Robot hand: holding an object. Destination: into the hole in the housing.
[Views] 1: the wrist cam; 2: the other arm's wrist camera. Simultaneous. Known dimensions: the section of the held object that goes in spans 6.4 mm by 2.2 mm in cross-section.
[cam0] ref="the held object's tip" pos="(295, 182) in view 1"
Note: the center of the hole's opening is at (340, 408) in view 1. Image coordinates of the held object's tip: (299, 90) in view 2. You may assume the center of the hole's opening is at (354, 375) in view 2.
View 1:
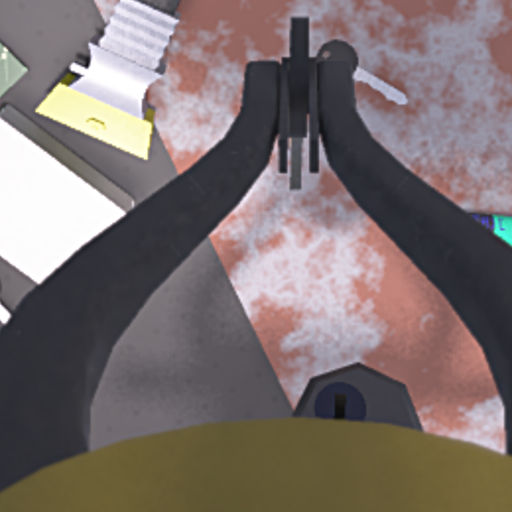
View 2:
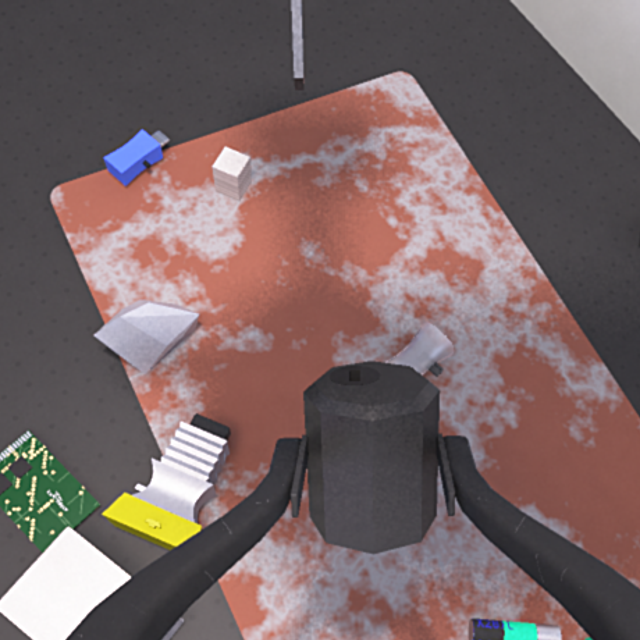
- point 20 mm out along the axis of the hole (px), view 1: (343, 378)
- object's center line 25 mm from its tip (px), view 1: (297, 121)
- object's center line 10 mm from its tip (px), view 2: (297, 44)
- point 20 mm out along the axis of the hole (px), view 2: (353, 296)
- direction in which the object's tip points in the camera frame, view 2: [0.00, 0.90, 0.43]
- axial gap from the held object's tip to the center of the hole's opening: 64.2 mm
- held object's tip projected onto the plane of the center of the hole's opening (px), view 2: (310, 343)
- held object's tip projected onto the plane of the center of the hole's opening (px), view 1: (295, 309)
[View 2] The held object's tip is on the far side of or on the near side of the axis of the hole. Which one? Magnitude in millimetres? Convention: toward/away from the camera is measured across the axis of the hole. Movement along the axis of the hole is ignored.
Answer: far side, 24.2 mm
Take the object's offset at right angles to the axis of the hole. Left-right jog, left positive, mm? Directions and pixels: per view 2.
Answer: -11.0 mm
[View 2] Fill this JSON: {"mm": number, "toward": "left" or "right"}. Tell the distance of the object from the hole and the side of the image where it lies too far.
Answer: {"mm": 11.0, "toward": "left"}
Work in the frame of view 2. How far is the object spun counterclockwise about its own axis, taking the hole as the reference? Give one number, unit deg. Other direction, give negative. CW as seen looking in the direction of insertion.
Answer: +4
